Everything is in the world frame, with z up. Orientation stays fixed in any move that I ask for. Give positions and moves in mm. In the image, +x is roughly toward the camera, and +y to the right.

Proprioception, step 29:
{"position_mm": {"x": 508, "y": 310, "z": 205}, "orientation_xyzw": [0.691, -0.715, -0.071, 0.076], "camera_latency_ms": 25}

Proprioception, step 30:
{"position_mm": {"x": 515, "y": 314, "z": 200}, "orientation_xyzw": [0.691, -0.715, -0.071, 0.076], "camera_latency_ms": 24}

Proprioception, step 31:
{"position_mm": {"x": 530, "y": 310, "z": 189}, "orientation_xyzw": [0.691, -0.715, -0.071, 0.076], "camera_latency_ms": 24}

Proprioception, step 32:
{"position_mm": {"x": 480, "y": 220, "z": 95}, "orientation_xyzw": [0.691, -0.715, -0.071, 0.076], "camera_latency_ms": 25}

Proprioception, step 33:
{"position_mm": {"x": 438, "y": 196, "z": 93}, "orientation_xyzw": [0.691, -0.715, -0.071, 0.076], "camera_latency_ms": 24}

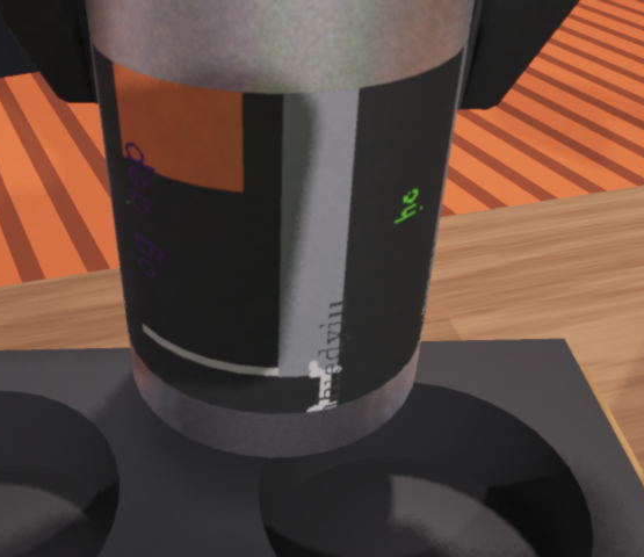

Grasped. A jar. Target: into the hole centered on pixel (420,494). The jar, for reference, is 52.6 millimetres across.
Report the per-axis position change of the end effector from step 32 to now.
{"x": -42, "y": -24, "z": -2}
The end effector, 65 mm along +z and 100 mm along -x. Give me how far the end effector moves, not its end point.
{"x": -100, "y": 0, "z": 65}
